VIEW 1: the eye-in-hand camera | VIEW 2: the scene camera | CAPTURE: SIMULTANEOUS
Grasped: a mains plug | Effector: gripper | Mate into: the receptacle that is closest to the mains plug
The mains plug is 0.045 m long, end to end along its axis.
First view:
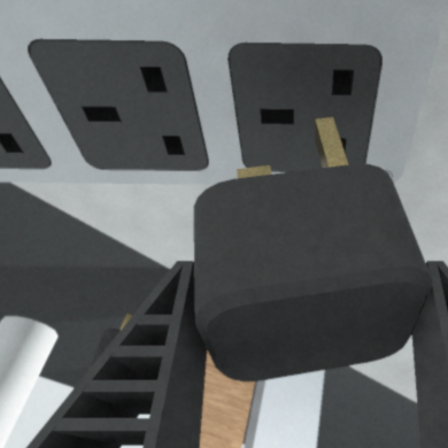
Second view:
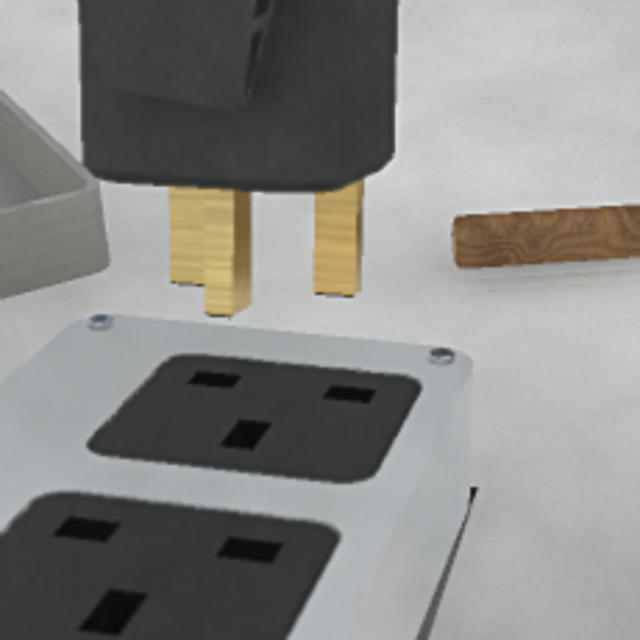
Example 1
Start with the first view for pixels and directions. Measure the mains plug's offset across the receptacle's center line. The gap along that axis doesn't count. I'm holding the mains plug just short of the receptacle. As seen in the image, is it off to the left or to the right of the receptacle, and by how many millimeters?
To the left, 4.9 mm

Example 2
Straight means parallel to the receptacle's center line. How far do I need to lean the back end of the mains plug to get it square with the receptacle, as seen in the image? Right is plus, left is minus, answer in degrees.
-9.8°

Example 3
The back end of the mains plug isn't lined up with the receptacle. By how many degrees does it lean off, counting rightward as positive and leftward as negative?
+9.8°

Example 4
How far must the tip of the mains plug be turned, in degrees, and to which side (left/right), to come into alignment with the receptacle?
9.8 degrees, right
